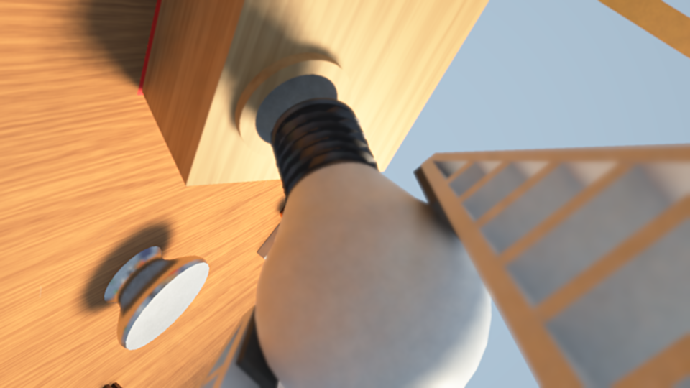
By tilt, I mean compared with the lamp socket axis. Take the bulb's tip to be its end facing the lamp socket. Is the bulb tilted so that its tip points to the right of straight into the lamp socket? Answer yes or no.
yes

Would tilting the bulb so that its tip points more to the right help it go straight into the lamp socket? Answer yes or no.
no

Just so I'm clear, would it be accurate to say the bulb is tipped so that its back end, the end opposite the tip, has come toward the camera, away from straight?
Yes

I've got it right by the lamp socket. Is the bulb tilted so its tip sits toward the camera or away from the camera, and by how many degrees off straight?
Tip away from the camera, 9°

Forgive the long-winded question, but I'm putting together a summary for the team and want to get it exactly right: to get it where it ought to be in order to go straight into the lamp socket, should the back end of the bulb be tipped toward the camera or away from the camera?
Away

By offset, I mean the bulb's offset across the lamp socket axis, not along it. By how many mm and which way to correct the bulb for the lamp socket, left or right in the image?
0.9 mm left

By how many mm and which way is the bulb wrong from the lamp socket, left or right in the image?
0.9 mm right
